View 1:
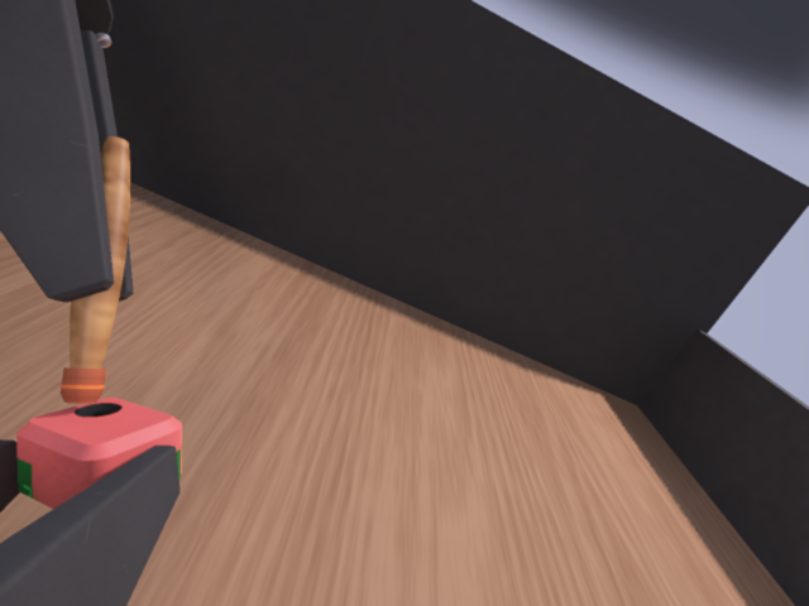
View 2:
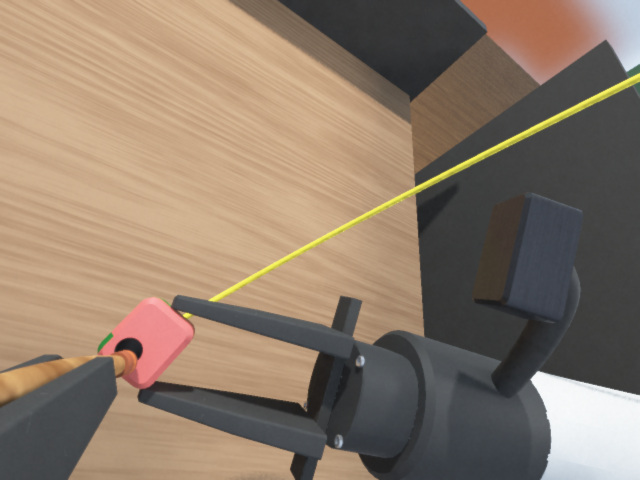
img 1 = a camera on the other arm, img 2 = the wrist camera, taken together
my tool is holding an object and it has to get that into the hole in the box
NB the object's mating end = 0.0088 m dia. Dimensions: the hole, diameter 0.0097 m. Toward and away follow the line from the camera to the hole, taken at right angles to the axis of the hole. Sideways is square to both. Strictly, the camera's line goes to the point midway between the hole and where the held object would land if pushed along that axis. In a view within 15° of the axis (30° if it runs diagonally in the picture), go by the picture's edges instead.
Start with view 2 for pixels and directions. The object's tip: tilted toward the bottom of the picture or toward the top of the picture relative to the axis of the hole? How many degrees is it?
2 degrees down
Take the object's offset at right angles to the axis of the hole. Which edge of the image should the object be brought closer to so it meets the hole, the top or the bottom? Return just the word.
top
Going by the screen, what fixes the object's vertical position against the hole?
Bring it higher
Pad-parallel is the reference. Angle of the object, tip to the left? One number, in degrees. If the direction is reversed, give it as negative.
0
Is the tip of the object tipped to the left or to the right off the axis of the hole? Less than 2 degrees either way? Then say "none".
right
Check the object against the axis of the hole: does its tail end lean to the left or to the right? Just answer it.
left
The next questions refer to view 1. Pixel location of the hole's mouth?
(98, 409)
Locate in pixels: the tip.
(80, 402)
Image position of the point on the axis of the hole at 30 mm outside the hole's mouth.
(98, 292)
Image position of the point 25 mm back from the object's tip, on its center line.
(94, 303)
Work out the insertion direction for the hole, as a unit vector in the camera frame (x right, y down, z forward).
[-0.08, 0.99, 0.13]
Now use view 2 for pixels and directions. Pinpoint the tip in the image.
(128, 361)
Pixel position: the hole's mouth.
(128, 351)
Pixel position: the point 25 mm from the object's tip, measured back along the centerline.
(85, 373)
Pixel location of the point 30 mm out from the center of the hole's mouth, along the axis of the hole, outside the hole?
(105, 364)
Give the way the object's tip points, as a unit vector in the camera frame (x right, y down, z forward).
[0.02, 0.19, 0.98]
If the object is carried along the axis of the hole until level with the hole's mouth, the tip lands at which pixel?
(130, 360)
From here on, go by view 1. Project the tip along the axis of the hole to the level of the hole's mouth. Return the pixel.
(80, 411)
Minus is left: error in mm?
-3.7 mm
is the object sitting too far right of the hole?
no
